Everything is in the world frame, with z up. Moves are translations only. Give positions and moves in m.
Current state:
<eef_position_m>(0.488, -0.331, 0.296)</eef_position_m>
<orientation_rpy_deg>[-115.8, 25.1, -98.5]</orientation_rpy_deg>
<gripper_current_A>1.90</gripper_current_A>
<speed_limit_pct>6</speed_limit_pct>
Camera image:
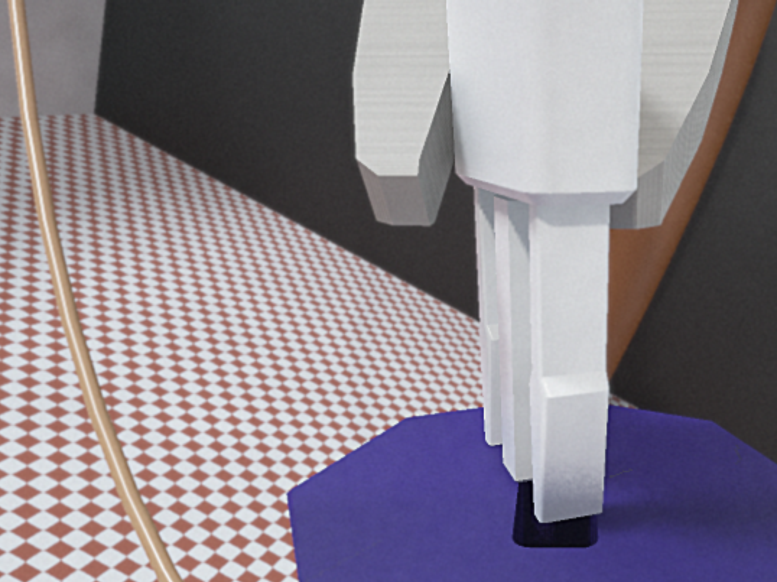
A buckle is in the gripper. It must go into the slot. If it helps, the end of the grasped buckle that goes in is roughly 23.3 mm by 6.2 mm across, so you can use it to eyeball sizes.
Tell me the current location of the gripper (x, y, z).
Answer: (0.488, -0.331, 0.296)
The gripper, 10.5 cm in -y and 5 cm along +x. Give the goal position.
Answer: (0.538, -0.436, 0.296)
